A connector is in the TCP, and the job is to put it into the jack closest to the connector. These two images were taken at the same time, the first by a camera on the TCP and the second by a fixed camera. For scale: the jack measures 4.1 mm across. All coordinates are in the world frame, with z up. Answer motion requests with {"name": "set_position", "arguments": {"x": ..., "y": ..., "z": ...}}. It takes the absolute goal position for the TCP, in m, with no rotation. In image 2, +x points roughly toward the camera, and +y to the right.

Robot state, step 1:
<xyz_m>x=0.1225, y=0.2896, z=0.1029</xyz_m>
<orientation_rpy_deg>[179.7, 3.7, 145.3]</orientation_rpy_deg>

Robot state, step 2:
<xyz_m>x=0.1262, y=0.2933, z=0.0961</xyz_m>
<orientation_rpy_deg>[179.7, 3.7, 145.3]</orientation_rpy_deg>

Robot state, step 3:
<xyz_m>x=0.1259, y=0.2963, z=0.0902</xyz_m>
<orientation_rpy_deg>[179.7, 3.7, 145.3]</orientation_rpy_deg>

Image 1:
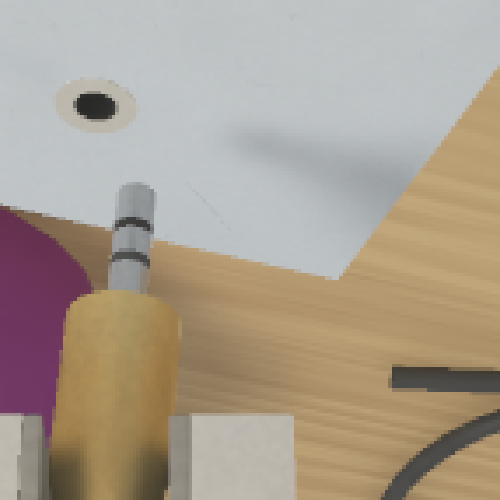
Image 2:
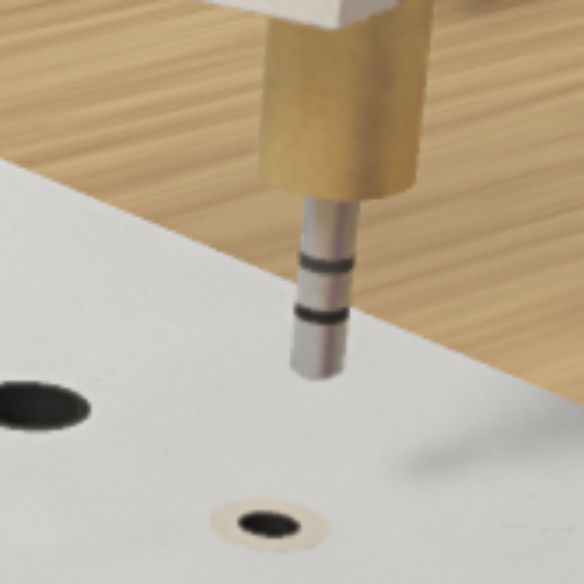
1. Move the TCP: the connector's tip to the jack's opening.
{"name": "set_position", "arguments": {"x": 0.1296, "y": 0.2936, "z": 0.0809}}
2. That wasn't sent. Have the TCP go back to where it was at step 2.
{"name": "set_position", "arguments": {"x": 0.1262, "y": 0.2933, "z": 0.0961}}
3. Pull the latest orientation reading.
[179.7, 3.7, 145.3]
